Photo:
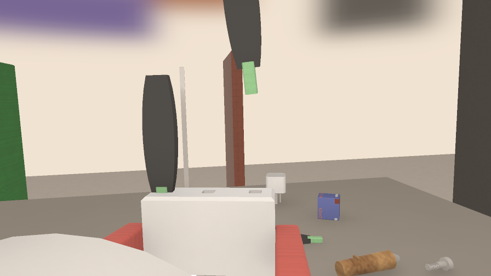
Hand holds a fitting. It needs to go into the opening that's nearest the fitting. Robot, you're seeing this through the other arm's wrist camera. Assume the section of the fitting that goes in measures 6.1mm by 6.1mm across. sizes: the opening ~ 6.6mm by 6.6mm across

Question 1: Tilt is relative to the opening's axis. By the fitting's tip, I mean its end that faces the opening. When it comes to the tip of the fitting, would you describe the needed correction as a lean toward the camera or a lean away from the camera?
Toward
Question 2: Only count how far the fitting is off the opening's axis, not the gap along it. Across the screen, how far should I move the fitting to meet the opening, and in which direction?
1 mm to the right
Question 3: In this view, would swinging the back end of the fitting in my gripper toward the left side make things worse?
Yes
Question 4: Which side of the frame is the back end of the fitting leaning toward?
Left
